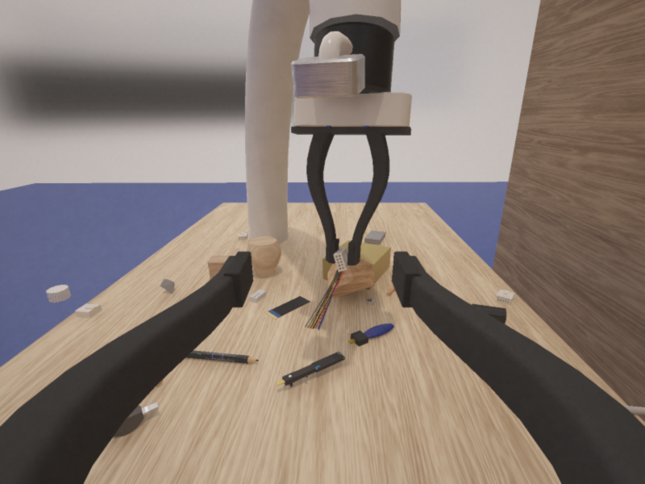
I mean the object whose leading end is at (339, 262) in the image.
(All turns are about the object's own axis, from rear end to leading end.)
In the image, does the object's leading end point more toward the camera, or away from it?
toward
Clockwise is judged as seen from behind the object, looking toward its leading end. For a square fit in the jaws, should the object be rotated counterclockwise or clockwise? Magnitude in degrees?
counterclockwise, 20°
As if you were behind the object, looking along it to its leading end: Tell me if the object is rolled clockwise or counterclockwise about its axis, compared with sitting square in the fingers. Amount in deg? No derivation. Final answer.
clockwise, 20°
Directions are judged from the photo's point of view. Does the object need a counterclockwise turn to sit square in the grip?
no
